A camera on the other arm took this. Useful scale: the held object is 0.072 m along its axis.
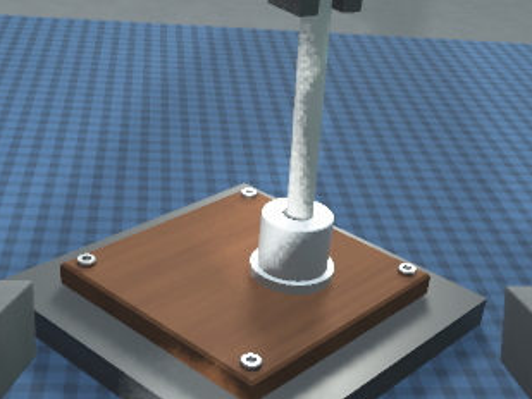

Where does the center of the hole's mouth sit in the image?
[298, 213]
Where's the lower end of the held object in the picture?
[300, 210]
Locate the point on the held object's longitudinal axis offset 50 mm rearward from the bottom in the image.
[313, 43]
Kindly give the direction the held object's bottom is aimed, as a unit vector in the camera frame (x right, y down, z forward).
[-0.04, 0.84, 0.54]
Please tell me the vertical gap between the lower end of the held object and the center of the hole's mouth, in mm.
1 mm
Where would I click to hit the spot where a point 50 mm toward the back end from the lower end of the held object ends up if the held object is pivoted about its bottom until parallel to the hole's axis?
[320, 42]
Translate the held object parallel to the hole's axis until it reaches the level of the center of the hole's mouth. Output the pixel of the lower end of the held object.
[299, 214]
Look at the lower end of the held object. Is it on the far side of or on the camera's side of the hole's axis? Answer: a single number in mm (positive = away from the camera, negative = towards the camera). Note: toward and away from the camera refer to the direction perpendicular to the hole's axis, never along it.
-1
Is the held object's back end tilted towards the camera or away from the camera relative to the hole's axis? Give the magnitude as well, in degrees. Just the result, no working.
Towards, 2 degrees
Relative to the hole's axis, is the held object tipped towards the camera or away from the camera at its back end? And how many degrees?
Towards, 2 degrees
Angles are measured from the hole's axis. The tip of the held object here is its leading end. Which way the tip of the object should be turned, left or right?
It should be turned to the left.
